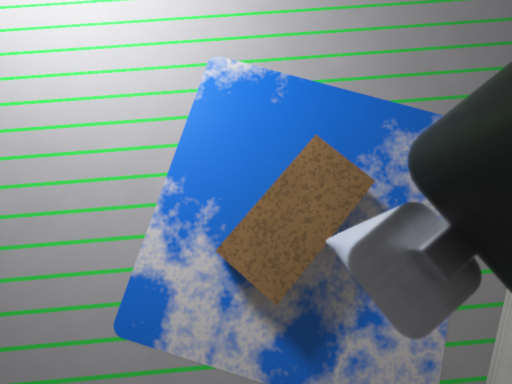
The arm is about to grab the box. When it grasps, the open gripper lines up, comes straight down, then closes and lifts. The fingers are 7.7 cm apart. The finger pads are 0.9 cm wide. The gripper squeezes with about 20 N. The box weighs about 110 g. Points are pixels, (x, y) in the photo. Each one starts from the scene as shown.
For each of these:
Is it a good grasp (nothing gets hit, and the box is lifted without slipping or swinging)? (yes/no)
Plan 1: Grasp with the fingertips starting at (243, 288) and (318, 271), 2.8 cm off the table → no
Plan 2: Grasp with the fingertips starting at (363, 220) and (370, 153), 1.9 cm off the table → no
